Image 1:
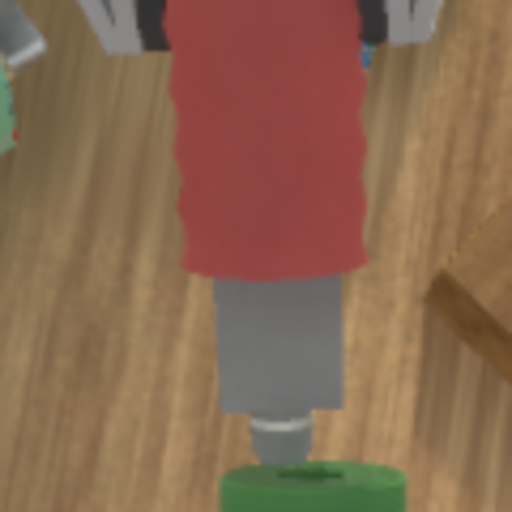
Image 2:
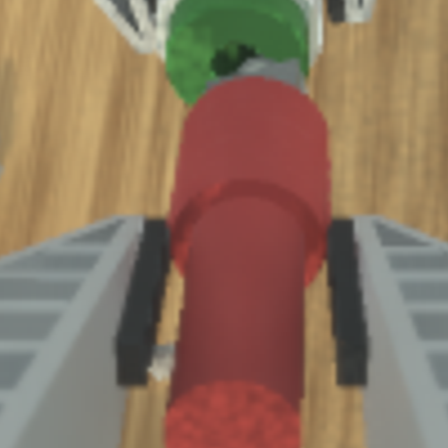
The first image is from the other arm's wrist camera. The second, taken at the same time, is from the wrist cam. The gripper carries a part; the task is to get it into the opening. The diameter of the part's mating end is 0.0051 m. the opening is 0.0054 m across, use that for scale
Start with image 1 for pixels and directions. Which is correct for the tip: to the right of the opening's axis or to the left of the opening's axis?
left
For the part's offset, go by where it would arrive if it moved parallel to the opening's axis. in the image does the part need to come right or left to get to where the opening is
right
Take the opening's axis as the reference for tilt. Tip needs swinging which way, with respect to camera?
Toward the camera.
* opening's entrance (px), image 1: (313, 473)
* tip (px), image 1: (282, 458)
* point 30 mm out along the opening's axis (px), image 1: (307, 72)
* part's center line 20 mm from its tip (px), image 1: (272, 201)
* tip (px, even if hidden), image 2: (261, 74)
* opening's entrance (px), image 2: (237, 66)
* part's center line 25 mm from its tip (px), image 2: (252, 193)
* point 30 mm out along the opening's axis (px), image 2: (229, 260)
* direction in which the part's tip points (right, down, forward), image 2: [0.00, -0.55, 0.84]
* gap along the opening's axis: 1.2 mm
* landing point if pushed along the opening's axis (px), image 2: (261, 68)
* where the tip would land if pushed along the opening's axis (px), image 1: (283, 472)
